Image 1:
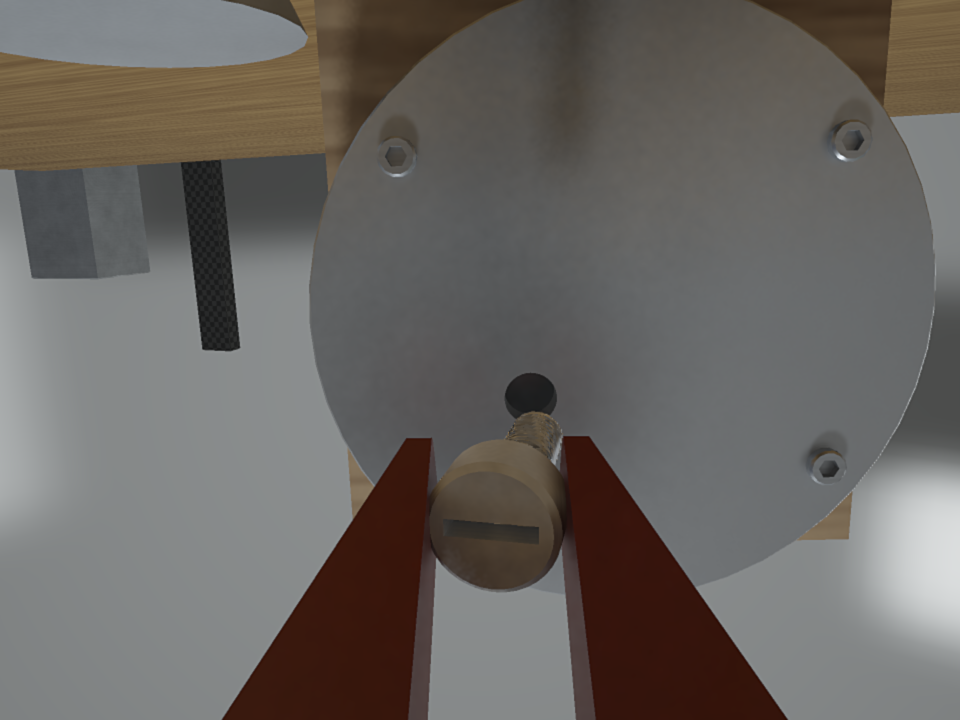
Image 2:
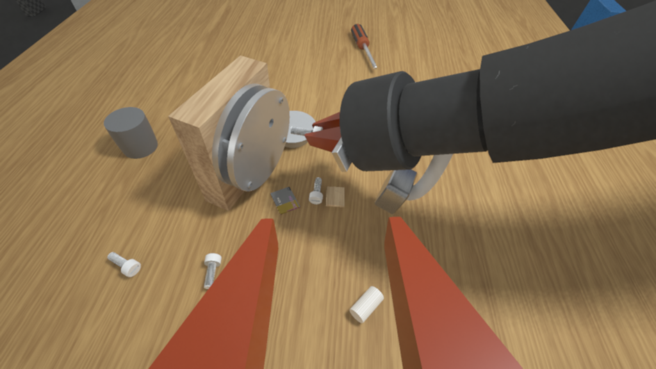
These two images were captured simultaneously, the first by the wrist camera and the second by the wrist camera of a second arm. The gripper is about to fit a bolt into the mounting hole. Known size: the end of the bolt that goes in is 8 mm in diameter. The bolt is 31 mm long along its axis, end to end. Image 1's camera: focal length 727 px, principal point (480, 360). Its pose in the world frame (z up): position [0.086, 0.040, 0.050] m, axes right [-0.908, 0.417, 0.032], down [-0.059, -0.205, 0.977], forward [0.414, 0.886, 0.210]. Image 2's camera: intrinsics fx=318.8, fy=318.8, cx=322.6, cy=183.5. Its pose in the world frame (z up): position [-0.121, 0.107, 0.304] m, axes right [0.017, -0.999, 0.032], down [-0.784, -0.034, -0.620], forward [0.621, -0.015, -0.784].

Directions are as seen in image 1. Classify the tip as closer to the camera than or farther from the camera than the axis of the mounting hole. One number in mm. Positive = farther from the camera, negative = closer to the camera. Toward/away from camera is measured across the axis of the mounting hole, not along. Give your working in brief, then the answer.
Image 1: tip at (536, 436), mounting hole at (530, 398)
Image 2: tip at (291, 130), mounting hole at (271, 123)
Let g be the gap along the axis, d the offset away from image 1's camera, and s the offset to the right in image 1
s ≈ -0.1 mm
In image 1 it looks 5.7 mm out along the axis: 0.27 g + 0.96 d = 5.7
In image 2 it looks 21.0 mm out along the axis: 0.9 g - 0.36 d - 0.25 s = 21.0
Solving: g = 23.1 mm, d = -0.6 mm
Answer: -0.6
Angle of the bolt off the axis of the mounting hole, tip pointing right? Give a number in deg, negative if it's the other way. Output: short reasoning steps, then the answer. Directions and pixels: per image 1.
Tip at (536, 436)
30 mm back along its center line: (493, 525)
If it were straight, that would be at (553, 524)
The difference has a component of 59.2 px left
At about 9.28 px/mm, that's 59.2 / 9.28 = 6.4 mm
Its back end leans asin(6.4 / 30) = 12° that way, so its tip points right
Answer: 12
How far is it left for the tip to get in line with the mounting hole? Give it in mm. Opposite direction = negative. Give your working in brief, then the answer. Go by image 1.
Tip at (536, 436), mounting hole at (530, 398)
Gap along the axis ≈ 23.0 mm
Pushed straight in, it lands at (529, 395)
Its miss has a component of 0.7 px left
Scale that way ≈ 5.61 px/mm
Offset = 0.7 / 5.61 = 0.1 mm
Answer: -0.1
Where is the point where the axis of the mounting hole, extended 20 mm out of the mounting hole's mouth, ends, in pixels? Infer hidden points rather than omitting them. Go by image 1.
(537, 432)
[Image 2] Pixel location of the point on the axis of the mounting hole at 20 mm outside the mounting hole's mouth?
(288, 128)
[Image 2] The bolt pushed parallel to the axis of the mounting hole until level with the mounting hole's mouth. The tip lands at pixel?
(271, 123)
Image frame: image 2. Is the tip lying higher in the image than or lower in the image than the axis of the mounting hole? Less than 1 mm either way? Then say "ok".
ok
